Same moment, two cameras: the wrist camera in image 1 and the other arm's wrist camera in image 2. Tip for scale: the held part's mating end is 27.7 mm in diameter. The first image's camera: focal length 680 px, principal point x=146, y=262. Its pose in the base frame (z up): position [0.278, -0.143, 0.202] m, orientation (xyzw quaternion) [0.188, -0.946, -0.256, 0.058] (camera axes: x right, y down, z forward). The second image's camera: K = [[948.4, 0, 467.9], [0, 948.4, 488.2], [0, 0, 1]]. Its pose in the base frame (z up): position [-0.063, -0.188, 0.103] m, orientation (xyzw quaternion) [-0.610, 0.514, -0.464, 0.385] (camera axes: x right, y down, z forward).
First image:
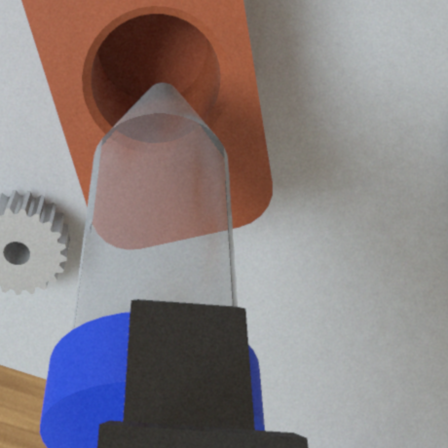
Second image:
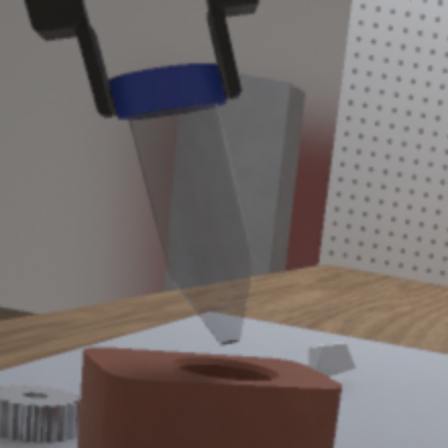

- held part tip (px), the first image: x=162, y=95
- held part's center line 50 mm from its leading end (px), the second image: x=192, y=189
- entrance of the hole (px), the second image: x=227, y=368
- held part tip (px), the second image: x=230, y=342
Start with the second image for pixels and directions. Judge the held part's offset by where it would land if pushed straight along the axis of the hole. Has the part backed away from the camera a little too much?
No
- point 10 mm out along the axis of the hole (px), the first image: x=157, y=96
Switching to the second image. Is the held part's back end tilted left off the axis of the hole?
yes
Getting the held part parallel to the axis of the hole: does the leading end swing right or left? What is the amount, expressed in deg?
left, 19.2°
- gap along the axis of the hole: 9.4 mm
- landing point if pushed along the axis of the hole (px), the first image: x=161, y=84
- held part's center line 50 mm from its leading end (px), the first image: x=157, y=261
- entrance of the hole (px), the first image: x=155, y=83
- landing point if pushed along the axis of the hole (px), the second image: x=227, y=369
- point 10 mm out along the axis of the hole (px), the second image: x=230, y=339
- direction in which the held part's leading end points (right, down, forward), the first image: [0.04, -0.76, 0.65]
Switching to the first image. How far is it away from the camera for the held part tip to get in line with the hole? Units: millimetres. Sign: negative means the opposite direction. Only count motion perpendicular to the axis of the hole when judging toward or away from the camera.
-0.3
